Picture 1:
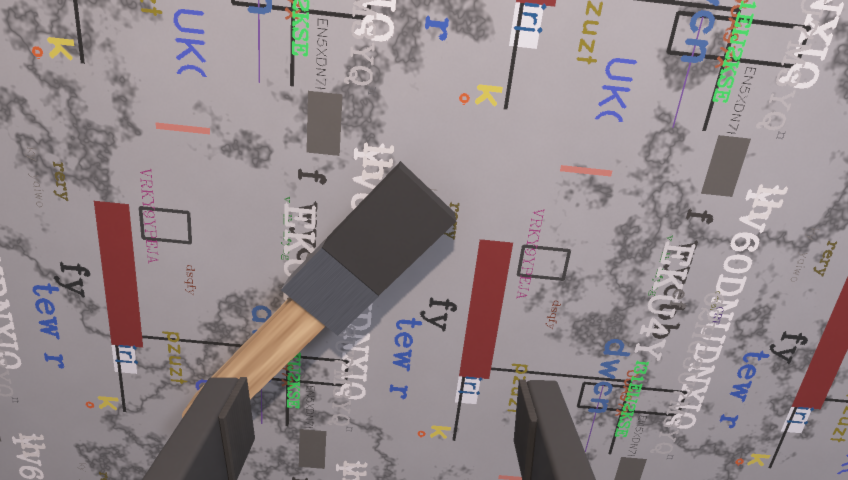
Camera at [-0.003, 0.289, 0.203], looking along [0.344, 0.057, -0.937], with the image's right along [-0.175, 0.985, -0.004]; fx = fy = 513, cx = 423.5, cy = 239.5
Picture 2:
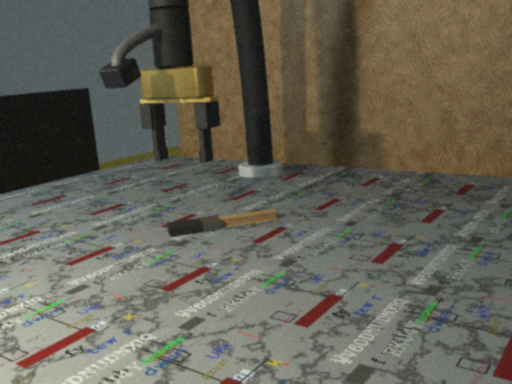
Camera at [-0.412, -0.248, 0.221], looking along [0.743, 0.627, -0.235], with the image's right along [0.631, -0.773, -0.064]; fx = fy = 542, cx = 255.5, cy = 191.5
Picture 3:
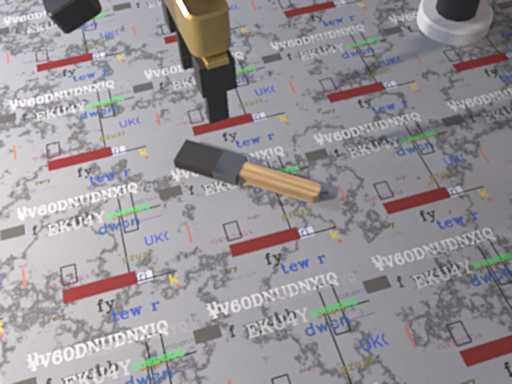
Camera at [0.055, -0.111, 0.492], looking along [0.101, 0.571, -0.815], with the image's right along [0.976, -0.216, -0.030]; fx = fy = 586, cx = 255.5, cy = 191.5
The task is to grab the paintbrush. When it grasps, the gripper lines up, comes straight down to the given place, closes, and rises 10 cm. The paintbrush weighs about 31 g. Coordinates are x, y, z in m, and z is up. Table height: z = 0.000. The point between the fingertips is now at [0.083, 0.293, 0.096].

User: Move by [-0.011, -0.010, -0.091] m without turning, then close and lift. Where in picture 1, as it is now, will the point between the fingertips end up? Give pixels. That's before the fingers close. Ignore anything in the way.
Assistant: [380, 238]

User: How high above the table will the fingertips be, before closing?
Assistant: 0.005 m

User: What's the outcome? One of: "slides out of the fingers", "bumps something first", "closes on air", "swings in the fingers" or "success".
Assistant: success
